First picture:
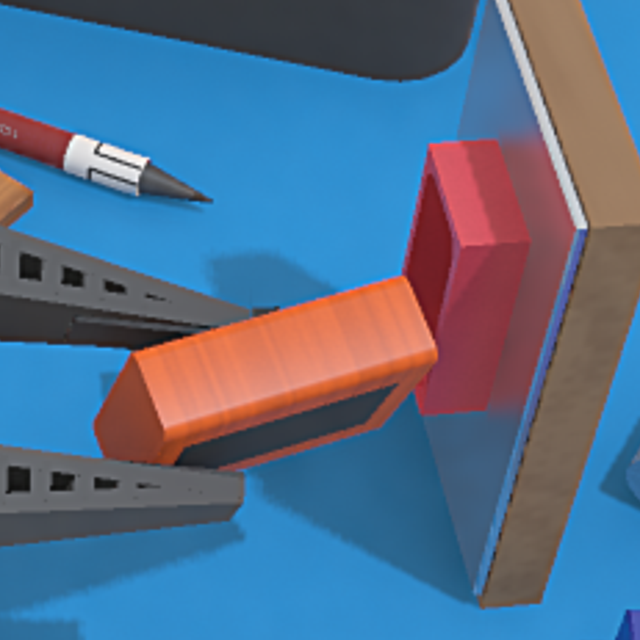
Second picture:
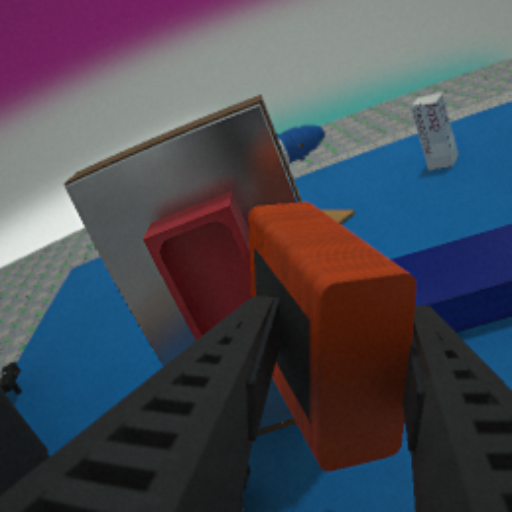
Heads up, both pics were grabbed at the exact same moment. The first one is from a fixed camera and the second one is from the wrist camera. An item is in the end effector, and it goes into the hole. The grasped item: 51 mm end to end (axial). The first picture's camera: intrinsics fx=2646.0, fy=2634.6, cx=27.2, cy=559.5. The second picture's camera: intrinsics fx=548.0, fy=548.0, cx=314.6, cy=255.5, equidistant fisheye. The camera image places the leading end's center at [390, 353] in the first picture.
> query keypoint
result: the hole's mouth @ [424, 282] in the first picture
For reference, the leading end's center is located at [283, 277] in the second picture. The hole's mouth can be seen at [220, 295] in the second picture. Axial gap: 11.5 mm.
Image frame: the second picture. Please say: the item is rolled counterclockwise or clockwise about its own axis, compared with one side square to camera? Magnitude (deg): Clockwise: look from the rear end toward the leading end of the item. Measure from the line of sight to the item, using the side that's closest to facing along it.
34° clockwise
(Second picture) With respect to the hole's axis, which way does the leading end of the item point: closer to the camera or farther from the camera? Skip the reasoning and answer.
Farther
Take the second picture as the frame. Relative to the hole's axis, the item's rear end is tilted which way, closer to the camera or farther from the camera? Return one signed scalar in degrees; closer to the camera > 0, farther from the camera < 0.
6
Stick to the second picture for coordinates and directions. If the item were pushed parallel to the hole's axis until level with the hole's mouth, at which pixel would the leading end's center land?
[281, 258]
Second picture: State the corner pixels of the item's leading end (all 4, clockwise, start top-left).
[248, 206], [314, 201], [314, 339], [254, 348]
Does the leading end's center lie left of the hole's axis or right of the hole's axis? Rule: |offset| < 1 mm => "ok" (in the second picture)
Right
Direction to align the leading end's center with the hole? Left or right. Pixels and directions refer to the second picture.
Left
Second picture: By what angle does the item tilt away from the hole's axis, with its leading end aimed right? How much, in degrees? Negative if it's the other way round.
-13
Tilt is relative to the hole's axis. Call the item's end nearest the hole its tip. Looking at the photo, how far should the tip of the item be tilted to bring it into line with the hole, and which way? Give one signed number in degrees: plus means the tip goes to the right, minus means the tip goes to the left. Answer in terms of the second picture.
13°
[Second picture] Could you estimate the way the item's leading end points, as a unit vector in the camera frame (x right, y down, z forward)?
[-0.33, -0.31, 0.89]
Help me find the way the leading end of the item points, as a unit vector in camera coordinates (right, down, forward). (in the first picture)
[0.93, -0.29, 0.25]
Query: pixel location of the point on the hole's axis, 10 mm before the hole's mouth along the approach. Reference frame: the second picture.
[218, 314]
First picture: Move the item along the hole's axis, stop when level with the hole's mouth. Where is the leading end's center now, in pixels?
[453, 348]
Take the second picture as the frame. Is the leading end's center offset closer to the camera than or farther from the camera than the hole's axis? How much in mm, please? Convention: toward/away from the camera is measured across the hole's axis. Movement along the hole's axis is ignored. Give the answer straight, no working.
12 mm closer
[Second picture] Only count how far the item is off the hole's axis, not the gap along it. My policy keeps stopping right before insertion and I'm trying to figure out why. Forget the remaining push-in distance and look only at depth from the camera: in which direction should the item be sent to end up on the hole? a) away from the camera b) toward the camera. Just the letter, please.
a
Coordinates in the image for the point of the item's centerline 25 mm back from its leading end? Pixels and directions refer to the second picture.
[316, 319]
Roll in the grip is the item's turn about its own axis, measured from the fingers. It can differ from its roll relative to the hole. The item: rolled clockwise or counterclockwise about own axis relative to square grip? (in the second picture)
Counterclockwise
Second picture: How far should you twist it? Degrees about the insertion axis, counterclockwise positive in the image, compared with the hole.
+21
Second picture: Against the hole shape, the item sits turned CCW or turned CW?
CW
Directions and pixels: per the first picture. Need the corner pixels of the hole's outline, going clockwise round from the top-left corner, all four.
[429, 162], [456, 246], [420, 398], [396, 316]
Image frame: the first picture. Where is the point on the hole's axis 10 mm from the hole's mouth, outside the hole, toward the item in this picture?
[371, 287]
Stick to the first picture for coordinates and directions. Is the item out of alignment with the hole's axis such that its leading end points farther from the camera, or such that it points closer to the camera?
Farther
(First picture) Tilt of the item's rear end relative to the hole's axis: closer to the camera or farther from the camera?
Closer
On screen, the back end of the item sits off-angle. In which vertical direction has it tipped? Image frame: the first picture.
Down
